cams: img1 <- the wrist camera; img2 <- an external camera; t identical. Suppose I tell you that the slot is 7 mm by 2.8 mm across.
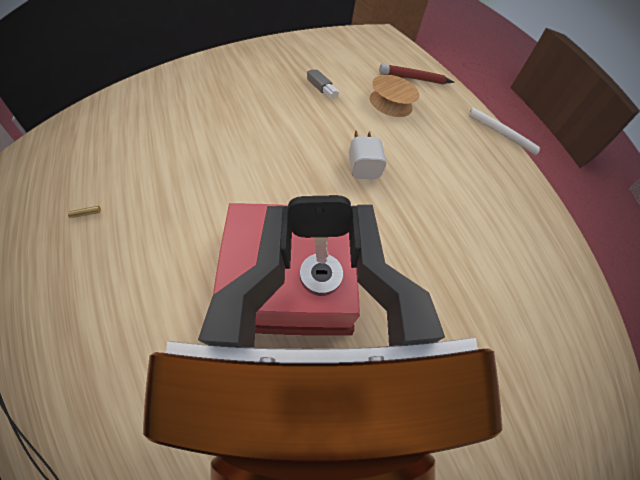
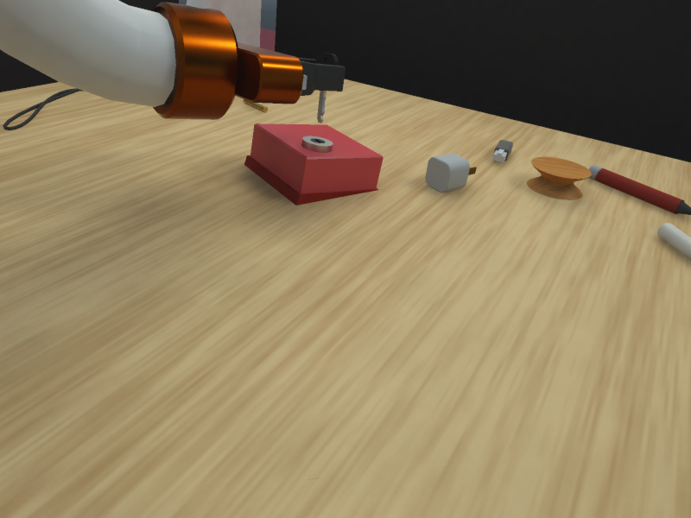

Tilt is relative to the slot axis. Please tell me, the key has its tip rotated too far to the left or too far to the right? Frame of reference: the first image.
Too far to the right.
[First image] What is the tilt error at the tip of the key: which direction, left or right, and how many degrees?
Right, 6.9°
